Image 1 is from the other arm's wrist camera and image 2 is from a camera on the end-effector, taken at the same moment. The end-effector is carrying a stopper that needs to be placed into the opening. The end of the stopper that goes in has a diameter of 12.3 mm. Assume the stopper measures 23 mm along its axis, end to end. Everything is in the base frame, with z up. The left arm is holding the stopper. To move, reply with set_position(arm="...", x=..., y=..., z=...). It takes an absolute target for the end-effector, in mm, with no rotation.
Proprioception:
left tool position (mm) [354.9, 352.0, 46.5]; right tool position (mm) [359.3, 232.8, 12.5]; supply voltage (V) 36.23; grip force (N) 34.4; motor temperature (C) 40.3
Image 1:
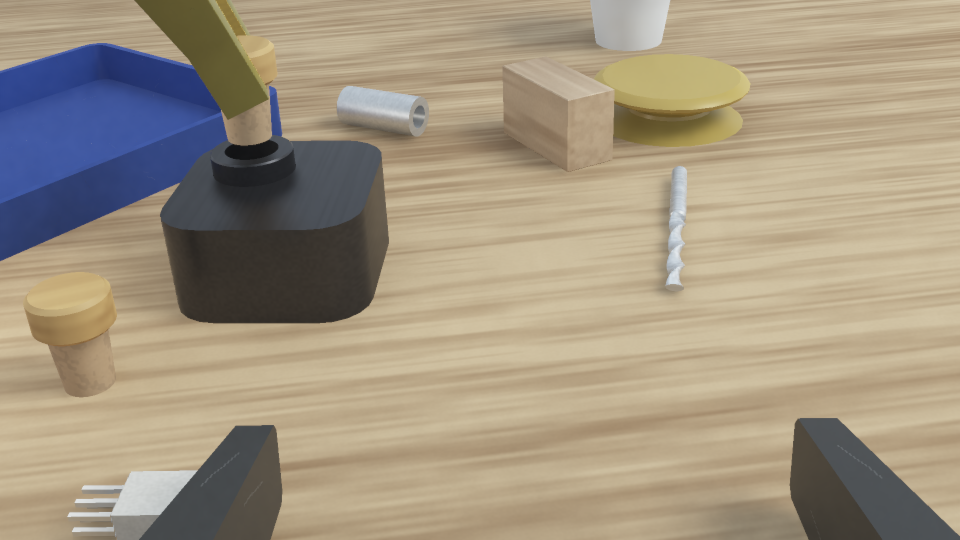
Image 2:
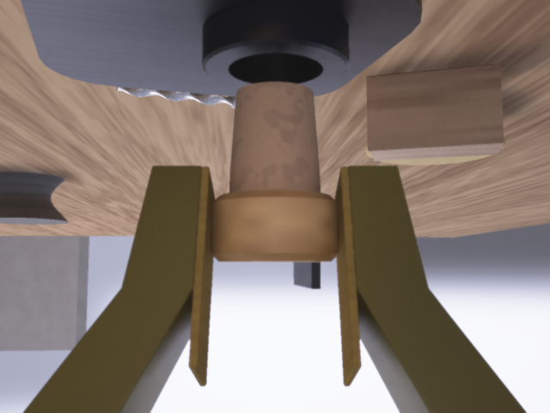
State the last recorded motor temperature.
40.3 C
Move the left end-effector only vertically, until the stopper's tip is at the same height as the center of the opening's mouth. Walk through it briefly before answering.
Now at [354.9, 352.0, 46.5]
Move by [0.0, 0.0, -3.3]
x: 354.9 + 0.0 = 354.9
y: 352.0 + 0.0 = 352.0
z: 46.5 - 3.3 = 43.2
Answer: set_position(arm="left", x=354.9, y=352.0, z=43.2)
